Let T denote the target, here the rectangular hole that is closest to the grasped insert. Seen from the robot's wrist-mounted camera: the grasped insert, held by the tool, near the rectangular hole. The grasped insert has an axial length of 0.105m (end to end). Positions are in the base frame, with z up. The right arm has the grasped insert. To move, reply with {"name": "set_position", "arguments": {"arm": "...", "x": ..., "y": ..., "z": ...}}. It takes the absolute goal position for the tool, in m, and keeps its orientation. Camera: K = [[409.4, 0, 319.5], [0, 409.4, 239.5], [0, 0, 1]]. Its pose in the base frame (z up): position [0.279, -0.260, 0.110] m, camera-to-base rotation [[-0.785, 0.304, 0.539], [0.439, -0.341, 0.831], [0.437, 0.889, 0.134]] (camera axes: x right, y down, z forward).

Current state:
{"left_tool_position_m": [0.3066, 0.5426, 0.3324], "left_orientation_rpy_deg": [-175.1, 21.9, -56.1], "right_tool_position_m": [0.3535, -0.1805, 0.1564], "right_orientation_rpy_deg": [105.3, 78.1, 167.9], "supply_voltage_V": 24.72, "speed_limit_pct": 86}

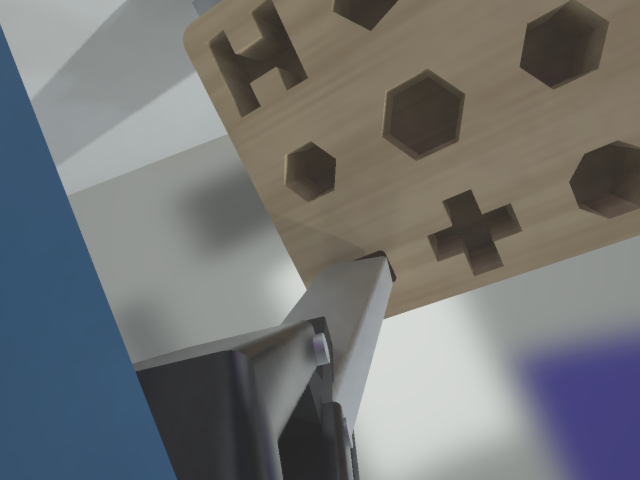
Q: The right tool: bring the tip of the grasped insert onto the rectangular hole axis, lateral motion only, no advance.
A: {"name": "set_position", "arguments": {"arm": "right", "x": 0.3535, "y": -0.1805, "z": 0.1575}}

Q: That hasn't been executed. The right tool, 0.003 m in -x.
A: {"name": "set_position", "arguments": {"arm": "right", "x": 0.3505, "y": -0.1805, "z": 0.1564}}
